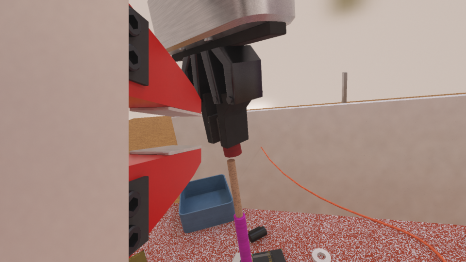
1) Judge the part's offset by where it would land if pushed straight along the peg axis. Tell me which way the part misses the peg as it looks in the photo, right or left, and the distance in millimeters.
Right, 3 millimeters
